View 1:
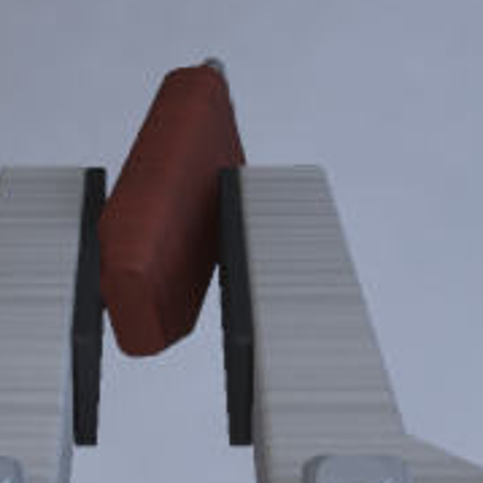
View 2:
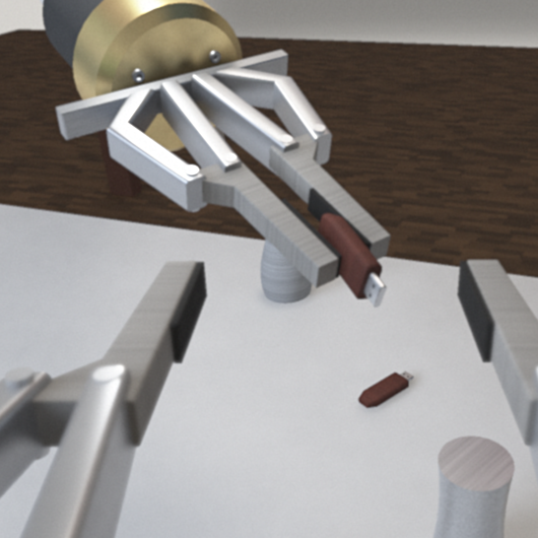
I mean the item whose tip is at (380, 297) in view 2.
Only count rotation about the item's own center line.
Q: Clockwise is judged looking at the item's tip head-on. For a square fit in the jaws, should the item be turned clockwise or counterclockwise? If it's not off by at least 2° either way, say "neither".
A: counterclockwise
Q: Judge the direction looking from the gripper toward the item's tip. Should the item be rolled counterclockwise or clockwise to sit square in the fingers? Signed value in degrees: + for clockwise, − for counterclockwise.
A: 14
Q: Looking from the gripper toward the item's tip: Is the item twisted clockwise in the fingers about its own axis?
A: no
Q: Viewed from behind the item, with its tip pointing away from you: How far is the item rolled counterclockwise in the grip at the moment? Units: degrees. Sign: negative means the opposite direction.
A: 14
